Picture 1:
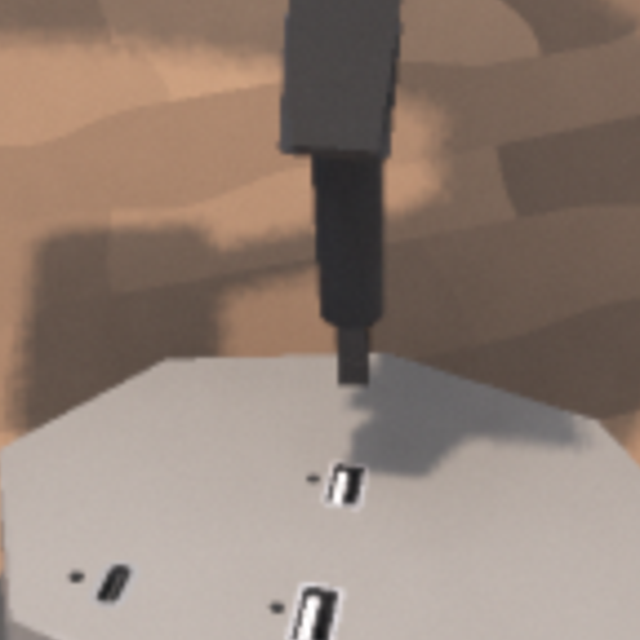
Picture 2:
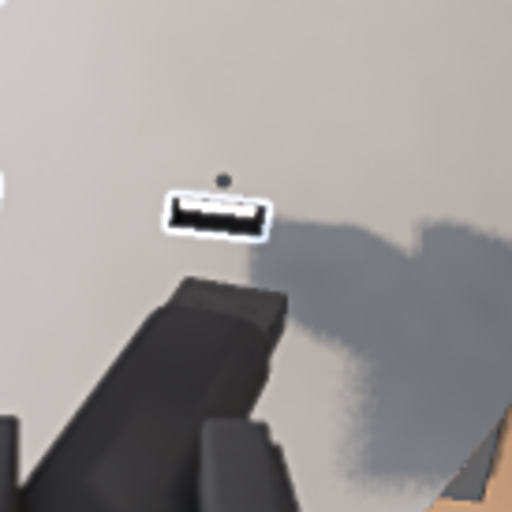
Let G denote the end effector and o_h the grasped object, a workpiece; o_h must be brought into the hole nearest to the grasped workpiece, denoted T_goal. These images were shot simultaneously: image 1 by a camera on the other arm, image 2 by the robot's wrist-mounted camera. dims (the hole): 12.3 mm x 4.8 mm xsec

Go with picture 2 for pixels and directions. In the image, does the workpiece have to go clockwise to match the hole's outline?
Yes.

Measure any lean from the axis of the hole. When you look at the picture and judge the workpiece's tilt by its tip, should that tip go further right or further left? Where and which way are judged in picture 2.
The tip should go further left.

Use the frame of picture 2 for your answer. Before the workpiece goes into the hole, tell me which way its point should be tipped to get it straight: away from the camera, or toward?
Toward

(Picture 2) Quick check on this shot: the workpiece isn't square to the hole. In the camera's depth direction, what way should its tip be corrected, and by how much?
Toward the camera, 10.3°

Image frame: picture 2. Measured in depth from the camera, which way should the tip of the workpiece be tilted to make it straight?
Toward the camera

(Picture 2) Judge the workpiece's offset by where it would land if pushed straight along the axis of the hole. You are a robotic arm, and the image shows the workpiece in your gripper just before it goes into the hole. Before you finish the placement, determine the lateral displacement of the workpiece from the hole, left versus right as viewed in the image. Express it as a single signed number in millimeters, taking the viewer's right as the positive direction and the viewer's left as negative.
+0.8 mm

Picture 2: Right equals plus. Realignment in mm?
-0.8 mm
